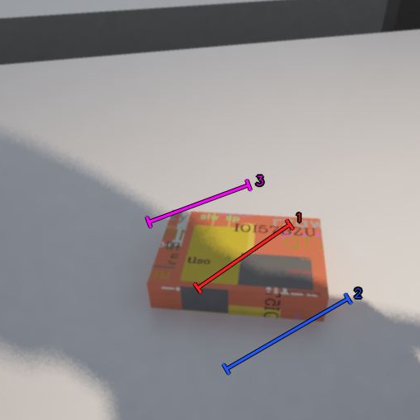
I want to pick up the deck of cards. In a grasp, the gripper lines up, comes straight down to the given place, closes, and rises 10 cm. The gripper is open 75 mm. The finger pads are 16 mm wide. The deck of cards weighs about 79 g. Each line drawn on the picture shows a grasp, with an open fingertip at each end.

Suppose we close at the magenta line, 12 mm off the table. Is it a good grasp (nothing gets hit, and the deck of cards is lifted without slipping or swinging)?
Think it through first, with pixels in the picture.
Open fingertips: [148, 222] and [248, 185]
Way in: clear.
The fingers overlap it by 5 mm from their tips.
They only catch its edge, so the first finger pushes it aside.
Answer: No.
